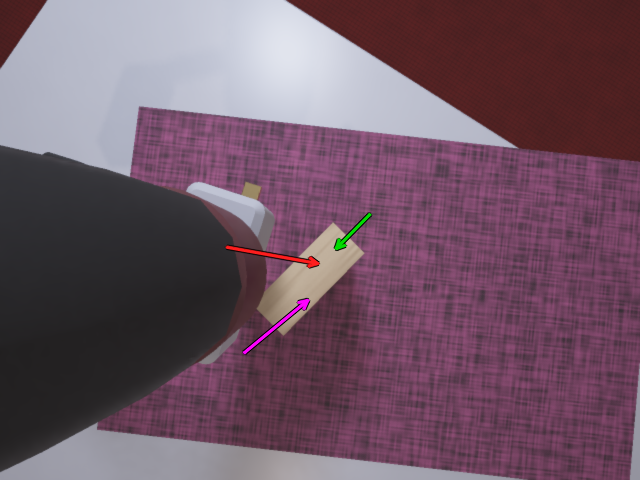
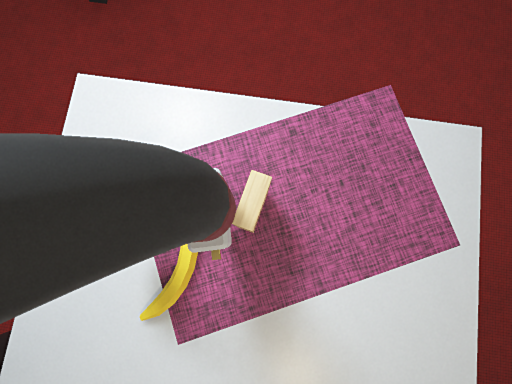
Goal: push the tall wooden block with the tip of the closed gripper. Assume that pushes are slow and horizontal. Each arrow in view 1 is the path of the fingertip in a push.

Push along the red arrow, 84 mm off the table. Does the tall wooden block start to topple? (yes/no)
yes
